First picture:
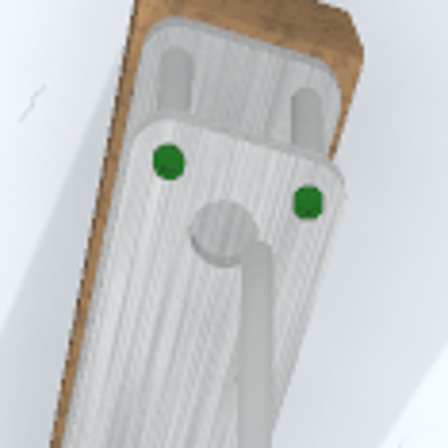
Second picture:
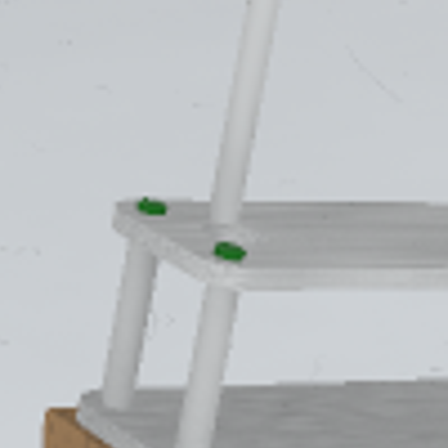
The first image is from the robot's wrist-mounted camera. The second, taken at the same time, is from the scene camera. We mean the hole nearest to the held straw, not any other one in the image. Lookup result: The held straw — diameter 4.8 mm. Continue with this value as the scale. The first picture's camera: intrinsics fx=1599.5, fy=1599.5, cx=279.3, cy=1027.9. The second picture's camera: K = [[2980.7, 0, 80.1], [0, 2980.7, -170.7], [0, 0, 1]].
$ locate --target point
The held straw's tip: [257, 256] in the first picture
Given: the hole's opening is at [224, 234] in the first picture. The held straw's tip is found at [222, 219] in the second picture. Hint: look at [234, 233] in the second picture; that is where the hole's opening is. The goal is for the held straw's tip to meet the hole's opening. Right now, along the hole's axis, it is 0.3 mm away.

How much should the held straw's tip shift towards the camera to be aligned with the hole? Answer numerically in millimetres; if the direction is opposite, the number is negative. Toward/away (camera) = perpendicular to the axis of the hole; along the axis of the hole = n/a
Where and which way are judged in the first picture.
2.9
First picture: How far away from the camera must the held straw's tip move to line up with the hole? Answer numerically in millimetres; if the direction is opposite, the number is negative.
-2.9
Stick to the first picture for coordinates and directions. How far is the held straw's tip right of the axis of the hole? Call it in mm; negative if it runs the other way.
5.0
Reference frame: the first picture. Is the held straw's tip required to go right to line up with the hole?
no
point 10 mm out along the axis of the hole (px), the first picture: [222, 270]
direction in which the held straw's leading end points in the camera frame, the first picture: [0.00, -0.81, 0.59]
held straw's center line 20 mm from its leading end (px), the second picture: [247, 90]
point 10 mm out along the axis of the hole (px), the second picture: [246, 168]
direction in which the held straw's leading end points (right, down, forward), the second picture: [-0.17, 0.98, 0.13]
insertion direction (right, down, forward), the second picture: [-0.17, 0.98, 0.13]
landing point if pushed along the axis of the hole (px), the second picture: [222, 221]
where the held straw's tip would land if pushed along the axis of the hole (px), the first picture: [257, 255]
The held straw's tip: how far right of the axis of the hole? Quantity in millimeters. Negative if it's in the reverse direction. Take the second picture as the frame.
-2.1
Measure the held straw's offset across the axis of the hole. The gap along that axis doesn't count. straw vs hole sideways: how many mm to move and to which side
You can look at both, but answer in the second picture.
2.1 mm, right
